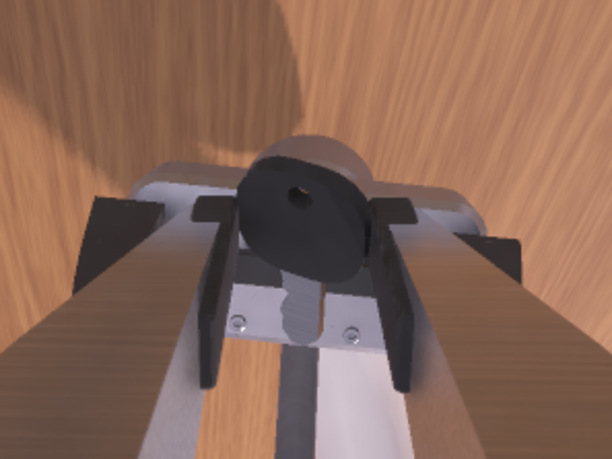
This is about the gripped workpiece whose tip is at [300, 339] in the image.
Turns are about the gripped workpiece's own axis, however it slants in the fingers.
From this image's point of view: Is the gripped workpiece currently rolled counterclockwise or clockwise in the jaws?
clockwise
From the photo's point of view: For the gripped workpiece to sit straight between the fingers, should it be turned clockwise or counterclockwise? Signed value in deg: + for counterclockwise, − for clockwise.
23
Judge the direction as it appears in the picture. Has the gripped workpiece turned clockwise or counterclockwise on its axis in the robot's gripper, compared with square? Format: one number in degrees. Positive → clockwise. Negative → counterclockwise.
23
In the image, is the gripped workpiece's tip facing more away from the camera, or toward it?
away
